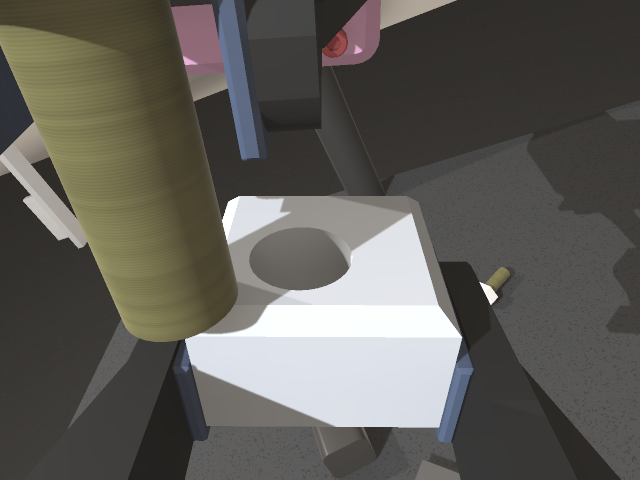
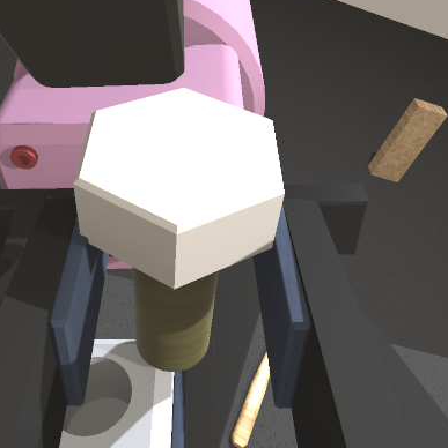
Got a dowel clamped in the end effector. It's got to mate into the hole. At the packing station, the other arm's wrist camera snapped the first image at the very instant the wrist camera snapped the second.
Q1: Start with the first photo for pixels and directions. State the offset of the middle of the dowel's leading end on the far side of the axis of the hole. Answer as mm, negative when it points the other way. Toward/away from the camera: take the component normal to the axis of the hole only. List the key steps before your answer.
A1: The first photo: leading end at (182, 303), hole at (300, 256)
The second photo: leading end at (172, 339), hole at (90, 394)
Let g be the gap along the axis, d the offset away from the first photo's camera, and s the offset to the right in the first photo
s ≈ -11.7 mm
In the first photo it looks -3.9 mm out along the axis: 0.79 g + 0.6 d + 0.09 s = -3.9
In the second photo it looks 2.6 mm out along the axis: 0.5 g - 0.85 d + 0.19 s = 2.6
Solving: g = 0.5 mm, d = -5.4 mm
Final answer: -5.4

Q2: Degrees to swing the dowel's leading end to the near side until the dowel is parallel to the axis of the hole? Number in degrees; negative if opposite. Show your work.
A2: If it were straight, the dowel would be seen about 49° from end-on
It's seen about 52° from end-on
Its tail end leans 52 - 49 = 3° to the far side, so its leading end points to the near side
Final answer: -3

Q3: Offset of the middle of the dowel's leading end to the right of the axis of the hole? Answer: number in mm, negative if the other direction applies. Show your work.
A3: Leading end at (182, 303), hole at (300, 256)
Gap along the axis ≈ 0.5 mm
Pushed straight in, it lands at (183, 307)
Its miss has a component of 122.0 px left
Scale that way ≈ 10.43 px/mm
Offset = 122.0 / 10.43 = 11.7 mm
Final answer: -11.7

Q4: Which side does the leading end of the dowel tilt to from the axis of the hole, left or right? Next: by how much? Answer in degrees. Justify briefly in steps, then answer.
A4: Leading end at (182, 303)
20 mm back along its center line: (106, 74)
If it were straight, that would be at (128, 76)
The difference has a component of 24.4 px left
At about 16.18 px/mm, that's 24.4 / 16.18 = 1.5 mm
Its tail end leans asin(1.5 / 20) = 4° that way, so its leading end points right
Final answer: 4 deg right
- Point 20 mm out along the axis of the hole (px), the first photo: (294, 54)
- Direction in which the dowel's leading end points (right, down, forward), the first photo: [0.09, 0.83, 0.56]
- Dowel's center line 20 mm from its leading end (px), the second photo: (176, 245)
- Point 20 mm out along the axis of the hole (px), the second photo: (60, 299)
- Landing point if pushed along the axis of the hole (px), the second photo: (172, 341)
